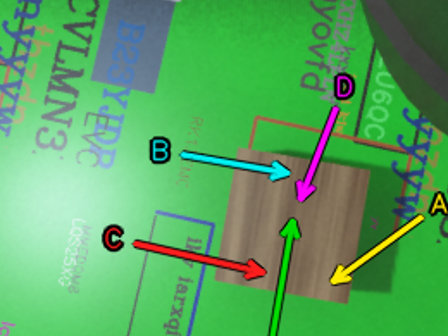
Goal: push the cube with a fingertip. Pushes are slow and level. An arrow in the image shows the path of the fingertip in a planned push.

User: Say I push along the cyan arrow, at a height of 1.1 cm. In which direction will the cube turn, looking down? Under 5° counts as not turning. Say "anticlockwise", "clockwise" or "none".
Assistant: clockwise

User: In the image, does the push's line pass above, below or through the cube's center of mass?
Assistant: Above it

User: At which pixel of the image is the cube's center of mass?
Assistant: [291, 223]

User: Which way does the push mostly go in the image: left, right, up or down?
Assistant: right
